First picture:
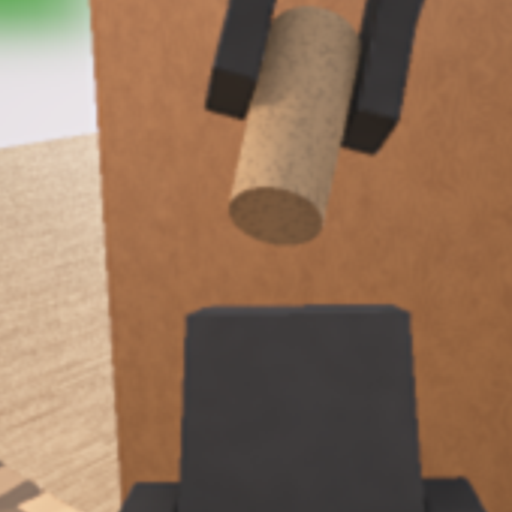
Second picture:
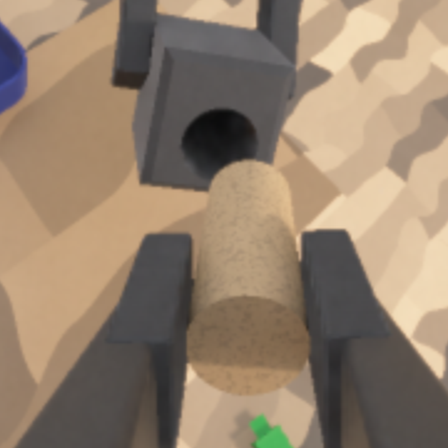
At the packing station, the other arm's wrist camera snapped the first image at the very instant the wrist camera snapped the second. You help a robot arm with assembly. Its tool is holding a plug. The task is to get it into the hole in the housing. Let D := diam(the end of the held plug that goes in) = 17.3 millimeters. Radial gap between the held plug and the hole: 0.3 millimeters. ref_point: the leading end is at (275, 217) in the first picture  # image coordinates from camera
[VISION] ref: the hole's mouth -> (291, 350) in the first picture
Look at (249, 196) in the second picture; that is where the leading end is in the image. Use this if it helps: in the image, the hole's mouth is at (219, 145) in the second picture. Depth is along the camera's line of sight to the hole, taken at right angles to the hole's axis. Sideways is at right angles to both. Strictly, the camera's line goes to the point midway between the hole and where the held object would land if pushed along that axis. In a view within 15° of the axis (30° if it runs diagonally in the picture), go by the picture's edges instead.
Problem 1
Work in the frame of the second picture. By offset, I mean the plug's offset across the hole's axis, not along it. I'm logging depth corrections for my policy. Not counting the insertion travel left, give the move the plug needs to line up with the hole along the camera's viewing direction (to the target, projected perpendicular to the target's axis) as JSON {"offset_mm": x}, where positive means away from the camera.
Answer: {"offset_mm": -2}
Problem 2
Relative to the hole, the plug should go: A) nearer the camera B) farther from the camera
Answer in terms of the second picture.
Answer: A
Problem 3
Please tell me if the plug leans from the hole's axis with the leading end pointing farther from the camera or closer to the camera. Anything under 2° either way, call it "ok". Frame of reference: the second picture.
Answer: ok
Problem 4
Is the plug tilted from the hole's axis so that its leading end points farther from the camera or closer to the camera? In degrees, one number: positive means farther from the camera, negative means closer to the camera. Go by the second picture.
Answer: -1.2
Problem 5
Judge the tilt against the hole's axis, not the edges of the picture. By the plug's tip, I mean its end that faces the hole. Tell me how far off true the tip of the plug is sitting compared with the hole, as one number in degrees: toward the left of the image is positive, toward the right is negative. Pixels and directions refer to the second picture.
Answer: -12.8°
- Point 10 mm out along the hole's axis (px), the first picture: (290, 292)
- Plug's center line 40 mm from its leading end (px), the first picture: (311, 51)
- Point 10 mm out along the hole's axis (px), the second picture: (227, 161)
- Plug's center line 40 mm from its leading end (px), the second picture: (247, 337)
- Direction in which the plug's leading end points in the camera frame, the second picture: [0.01, -0.37, 0.93]
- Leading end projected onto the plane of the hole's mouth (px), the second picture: (229, 151)
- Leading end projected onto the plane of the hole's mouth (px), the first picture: (276, 353)
